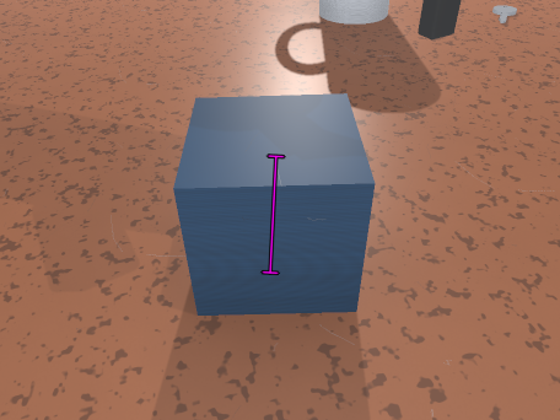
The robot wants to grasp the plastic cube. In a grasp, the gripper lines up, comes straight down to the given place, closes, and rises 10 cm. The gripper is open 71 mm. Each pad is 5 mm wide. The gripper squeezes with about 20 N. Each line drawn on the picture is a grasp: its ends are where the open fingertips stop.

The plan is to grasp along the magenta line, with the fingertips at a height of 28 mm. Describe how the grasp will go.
It's held firmly, and lifts cleanly.
